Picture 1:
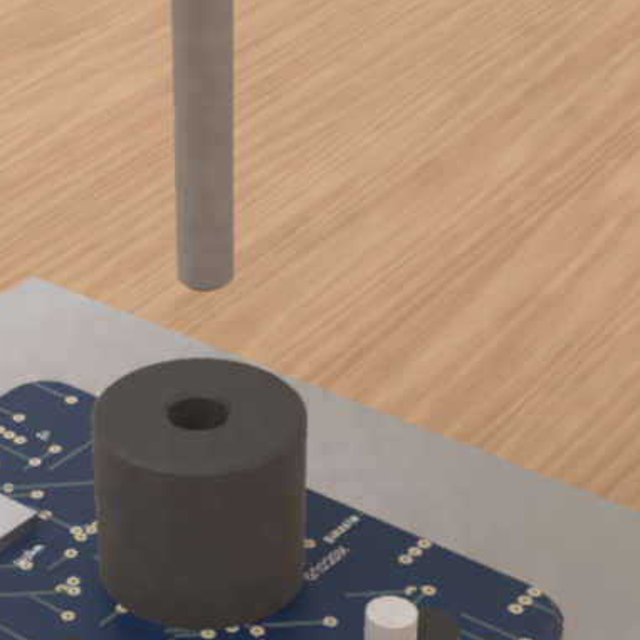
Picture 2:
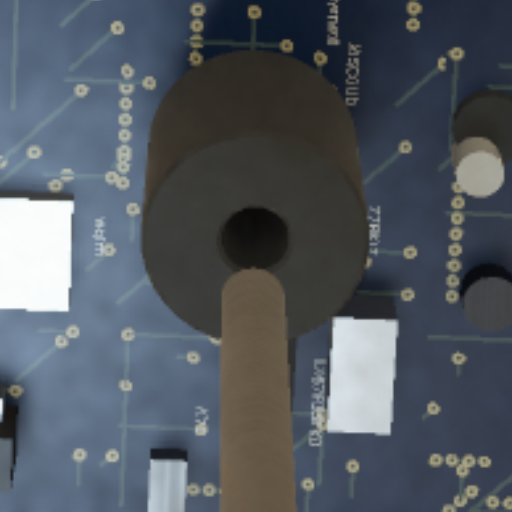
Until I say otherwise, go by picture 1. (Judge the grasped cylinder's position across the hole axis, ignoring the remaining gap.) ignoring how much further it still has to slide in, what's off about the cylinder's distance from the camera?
it's too far
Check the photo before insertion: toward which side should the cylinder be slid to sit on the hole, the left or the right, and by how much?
The left, 0.8 mm
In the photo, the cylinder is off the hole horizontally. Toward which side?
The right side
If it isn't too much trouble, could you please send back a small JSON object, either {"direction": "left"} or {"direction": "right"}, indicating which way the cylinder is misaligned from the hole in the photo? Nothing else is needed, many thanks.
{"direction": "right"}
